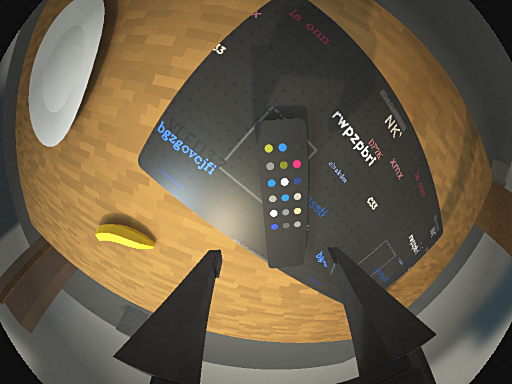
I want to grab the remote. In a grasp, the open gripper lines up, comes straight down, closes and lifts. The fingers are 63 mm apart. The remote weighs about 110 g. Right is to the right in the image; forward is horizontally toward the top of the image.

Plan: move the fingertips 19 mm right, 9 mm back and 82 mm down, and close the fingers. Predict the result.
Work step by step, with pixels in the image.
Open fingertips: (255, 205) and (315, 205)
Their height above the table: 11 mm
Way in: clear.
The fingers overlap it by 7 mm from their tips.
Width at the pads: 45 mm
Once gripped, the pads press on it about 5° from head-on.
Weight: about 110 g
Center of mass: (284, 204), 1 mm horizontally from the middle of where it's gripped
The pads can hold that.
Answer: It's held firmly, and lifts cleanly.

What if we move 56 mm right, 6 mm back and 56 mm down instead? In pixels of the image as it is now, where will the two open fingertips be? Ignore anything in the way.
(296, 216) and (357, 213)

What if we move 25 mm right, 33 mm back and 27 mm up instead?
(262, 321) and (356, 309)
